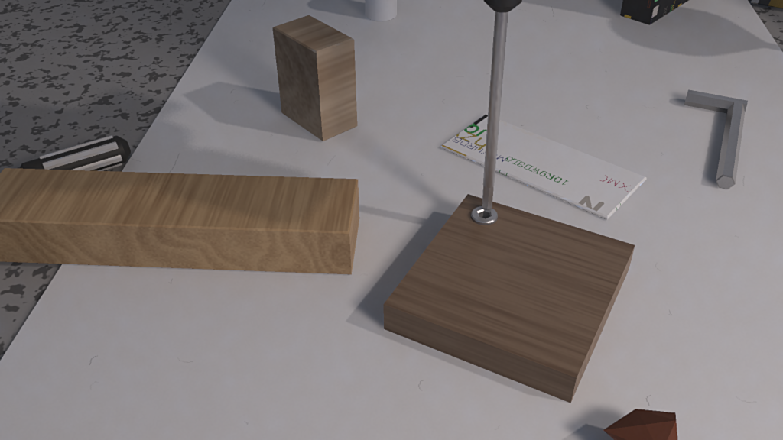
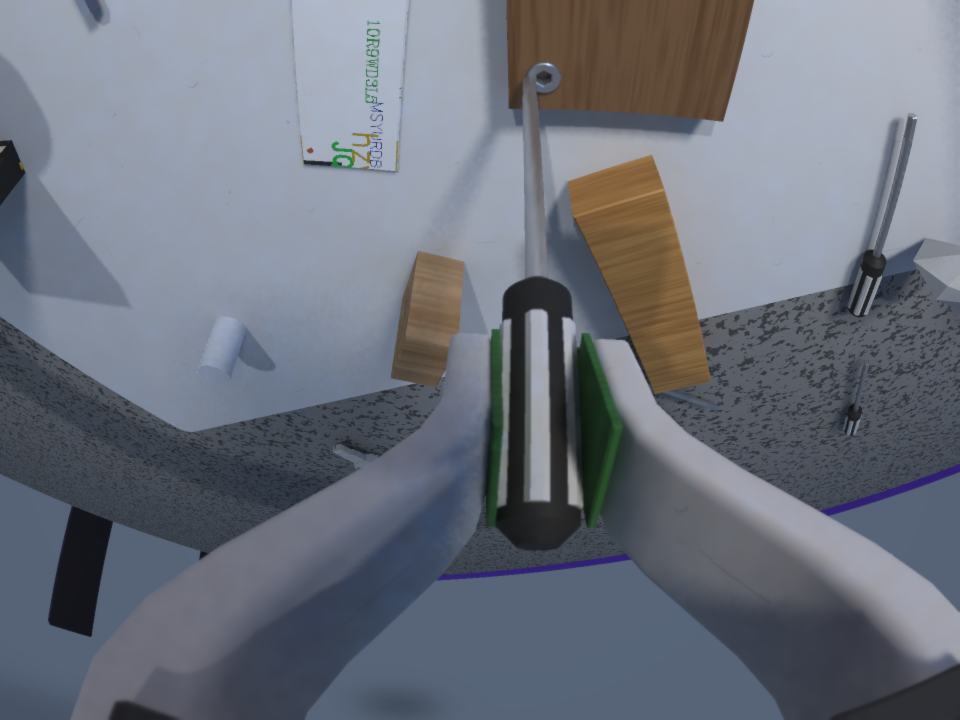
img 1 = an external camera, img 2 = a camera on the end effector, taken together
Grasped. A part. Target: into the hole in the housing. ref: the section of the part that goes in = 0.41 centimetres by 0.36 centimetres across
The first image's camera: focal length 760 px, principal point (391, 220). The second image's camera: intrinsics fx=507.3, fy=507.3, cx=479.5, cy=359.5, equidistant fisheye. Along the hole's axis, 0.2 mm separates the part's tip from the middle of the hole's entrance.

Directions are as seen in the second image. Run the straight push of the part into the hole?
Not yet. Turn the part 3° counterclockwise, as seen from its back end. Shift the part 0.44 cm right. Then guide it straight in.
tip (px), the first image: (486, 206)
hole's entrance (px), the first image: (484, 213)
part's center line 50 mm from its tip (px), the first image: (496, 86)
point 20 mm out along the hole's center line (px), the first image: (488, 169)
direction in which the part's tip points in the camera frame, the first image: [0.01, 0.80, 0.61]
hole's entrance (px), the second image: (544, 79)
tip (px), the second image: (528, 81)
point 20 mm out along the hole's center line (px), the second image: (549, 112)
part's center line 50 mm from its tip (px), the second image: (533, 189)
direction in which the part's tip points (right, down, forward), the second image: [0.05, -0.86, 0.51]
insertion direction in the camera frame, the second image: [0.03, -0.85, 0.53]
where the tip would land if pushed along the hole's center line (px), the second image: (528, 81)
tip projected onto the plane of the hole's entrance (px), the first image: (486, 206)
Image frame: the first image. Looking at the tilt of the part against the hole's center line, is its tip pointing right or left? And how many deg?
right, 1°
